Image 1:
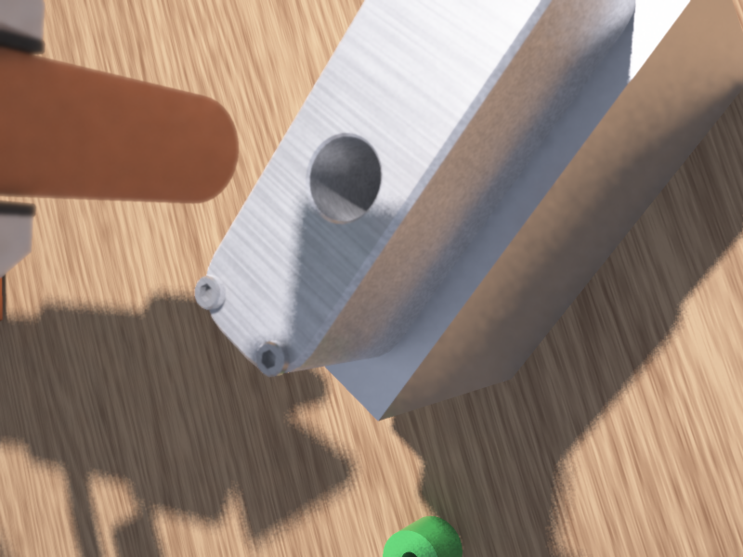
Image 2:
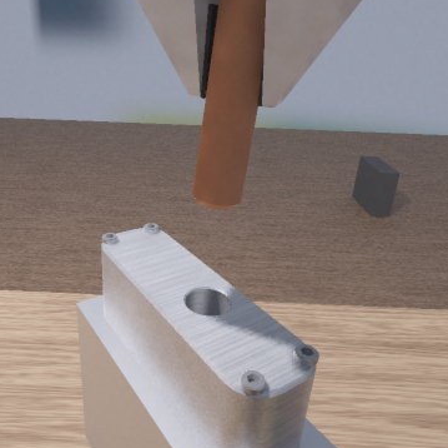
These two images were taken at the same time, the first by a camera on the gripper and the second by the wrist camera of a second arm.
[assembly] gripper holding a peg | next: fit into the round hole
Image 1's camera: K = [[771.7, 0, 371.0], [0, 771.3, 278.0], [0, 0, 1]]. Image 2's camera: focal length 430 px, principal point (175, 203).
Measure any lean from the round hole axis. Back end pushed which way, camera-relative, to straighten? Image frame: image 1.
Away from the camera.
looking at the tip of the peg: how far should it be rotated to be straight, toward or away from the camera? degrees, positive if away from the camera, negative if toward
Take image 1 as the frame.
-5°
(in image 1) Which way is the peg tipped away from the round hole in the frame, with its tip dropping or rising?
rising
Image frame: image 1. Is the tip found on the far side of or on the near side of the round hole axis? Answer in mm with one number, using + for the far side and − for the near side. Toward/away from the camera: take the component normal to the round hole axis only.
0.1
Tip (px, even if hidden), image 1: (203, 150)
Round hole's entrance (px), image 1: (342, 178)
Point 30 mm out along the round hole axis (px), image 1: (236, 156)
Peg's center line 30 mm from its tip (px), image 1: (28, 126)
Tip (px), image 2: (215, 202)
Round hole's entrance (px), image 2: (207, 300)
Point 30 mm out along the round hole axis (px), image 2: (213, 222)
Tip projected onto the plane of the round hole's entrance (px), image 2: (208, 301)
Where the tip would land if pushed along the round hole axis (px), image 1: (341, 179)
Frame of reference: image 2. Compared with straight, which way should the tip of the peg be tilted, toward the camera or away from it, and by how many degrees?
Away from the camera, 3°
